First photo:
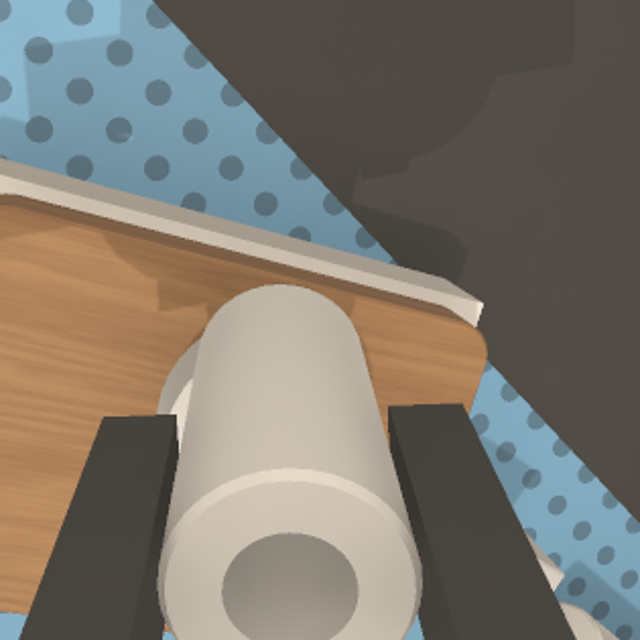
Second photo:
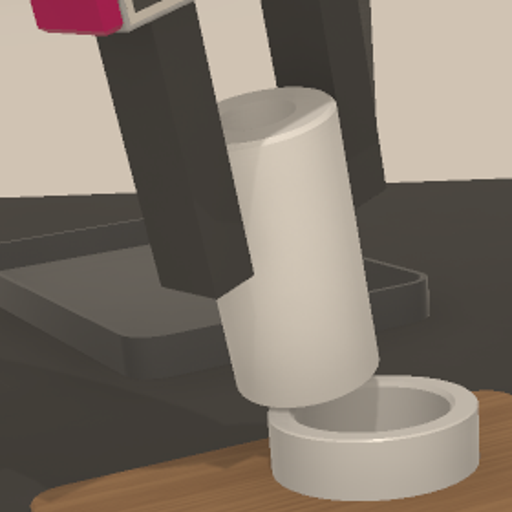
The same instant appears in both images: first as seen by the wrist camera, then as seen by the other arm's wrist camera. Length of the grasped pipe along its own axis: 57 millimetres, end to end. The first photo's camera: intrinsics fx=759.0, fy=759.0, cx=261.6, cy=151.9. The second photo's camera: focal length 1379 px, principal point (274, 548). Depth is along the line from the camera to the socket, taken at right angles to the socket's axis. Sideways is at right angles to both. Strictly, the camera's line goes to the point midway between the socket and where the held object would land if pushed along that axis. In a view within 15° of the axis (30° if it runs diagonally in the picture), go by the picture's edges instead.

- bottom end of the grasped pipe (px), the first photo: (280, 362)
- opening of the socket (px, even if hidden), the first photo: (273, 442)
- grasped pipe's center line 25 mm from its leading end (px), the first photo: (283, 437)
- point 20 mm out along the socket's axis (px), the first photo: (300, 500)
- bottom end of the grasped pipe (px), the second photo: (307, 369)
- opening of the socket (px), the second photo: (371, 405)
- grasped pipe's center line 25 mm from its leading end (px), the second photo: (286, 264)
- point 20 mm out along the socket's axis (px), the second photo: (366, 311)
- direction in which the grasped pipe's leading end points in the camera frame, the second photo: [0.19, 0.80, 0.57]
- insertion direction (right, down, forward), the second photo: [0.08, 0.92, 0.39]
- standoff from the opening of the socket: 4.8 mm
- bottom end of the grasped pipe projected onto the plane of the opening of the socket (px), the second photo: (309, 391)
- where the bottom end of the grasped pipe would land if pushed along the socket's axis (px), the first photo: (274, 352)
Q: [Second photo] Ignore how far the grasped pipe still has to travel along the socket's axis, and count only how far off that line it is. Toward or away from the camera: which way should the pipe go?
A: Toward the camera
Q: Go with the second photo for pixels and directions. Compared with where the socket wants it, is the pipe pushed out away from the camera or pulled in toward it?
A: Pushed out
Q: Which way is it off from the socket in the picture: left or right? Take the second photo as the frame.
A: Left
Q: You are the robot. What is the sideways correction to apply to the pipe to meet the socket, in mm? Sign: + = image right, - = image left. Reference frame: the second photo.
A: +13.1 mm
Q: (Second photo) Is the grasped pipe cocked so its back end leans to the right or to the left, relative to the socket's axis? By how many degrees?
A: left, 6 deg
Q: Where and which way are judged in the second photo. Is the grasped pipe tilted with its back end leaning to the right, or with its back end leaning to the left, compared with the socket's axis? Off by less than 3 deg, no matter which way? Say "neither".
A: left
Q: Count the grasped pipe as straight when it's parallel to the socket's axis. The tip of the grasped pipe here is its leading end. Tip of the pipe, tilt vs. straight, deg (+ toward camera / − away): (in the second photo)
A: -12°
